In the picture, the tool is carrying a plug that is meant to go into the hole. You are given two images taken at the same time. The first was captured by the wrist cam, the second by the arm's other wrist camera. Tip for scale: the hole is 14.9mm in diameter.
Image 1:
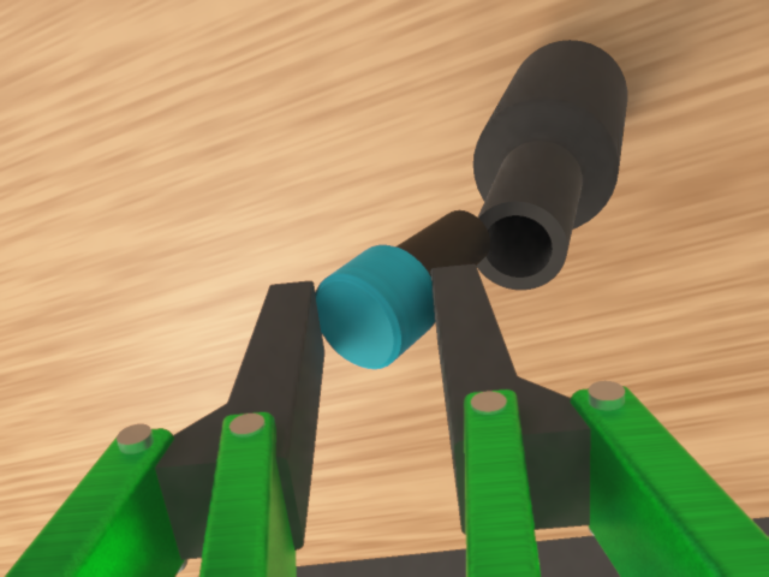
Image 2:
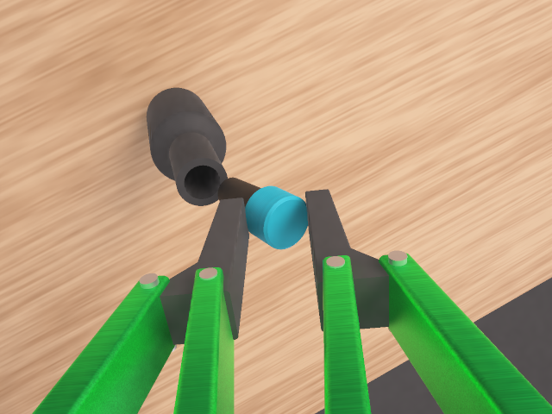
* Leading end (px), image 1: (464, 236)
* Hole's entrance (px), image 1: (517, 247)
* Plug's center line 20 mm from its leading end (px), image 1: (413, 277)
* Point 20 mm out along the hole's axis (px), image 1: (503, 290)
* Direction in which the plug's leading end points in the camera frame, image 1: [0.57, -0.44, 0.69]
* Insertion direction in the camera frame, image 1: [0.28, -0.47, 0.84]
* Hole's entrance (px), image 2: (202, 182)
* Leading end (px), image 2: (230, 191)
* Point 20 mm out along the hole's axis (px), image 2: (209, 201)
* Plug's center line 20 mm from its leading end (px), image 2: (257, 206)
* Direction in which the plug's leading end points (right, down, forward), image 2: [-0.57, -0.30, 0.76]
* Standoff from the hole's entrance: 5.2 mm
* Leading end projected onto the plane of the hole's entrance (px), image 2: (228, 187)
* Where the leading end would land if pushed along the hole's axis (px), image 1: (469, 227)
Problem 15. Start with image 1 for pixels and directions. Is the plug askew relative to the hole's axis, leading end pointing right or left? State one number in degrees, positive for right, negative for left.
17.1
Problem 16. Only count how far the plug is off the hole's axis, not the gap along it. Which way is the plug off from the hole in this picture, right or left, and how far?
Left, 11.2 mm
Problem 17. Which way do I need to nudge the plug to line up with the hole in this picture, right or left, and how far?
Right, 11.2 mm
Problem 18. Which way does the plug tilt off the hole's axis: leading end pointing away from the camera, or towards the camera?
Towards
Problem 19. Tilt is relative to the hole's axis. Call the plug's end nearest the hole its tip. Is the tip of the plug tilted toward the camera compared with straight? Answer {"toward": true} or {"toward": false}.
{"toward": true}
